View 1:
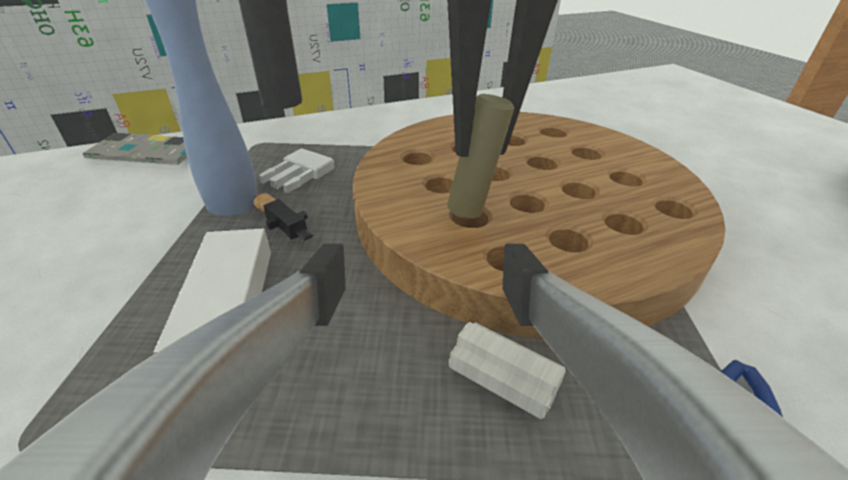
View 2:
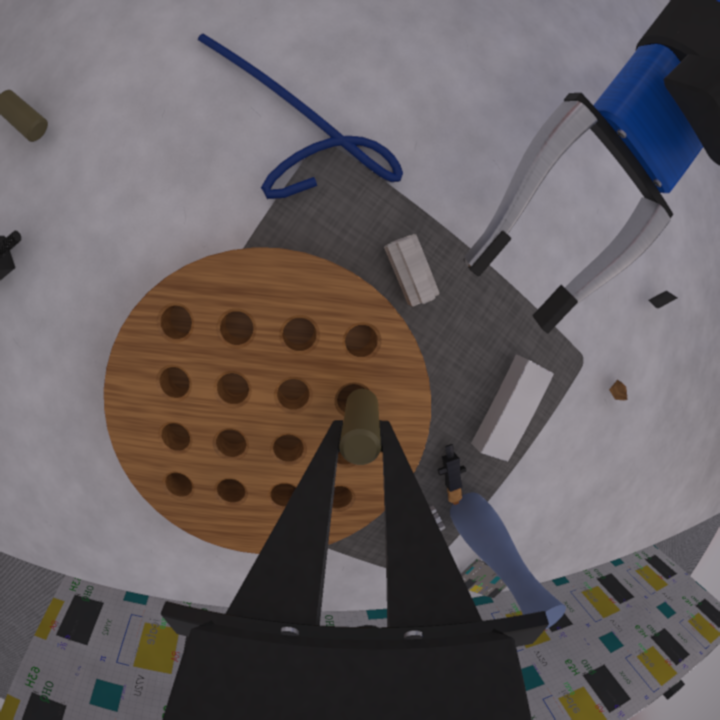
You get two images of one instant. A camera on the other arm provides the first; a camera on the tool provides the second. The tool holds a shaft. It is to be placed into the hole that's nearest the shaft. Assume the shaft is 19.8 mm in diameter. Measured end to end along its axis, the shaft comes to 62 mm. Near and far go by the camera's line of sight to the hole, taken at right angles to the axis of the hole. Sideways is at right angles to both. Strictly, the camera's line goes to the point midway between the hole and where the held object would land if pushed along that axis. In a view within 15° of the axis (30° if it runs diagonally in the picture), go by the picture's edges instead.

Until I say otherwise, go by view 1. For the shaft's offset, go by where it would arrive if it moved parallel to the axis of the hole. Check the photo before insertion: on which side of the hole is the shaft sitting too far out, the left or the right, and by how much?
The left, 4.0 mm
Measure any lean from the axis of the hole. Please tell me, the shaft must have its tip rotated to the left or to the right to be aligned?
To the right.
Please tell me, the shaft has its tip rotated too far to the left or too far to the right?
Too far to the left.
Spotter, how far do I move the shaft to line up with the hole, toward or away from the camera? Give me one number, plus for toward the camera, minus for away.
-3.0 mm
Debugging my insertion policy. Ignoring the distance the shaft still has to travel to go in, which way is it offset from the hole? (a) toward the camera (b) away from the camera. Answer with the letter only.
a
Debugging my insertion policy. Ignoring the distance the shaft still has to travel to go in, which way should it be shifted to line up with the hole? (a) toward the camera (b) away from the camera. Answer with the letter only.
b
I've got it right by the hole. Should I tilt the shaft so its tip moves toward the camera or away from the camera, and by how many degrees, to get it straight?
Tip away from the camera, 8°
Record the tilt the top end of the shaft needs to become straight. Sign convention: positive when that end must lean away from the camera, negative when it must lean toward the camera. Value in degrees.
-8°
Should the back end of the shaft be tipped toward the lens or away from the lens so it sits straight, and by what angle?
Toward the lens, 8°
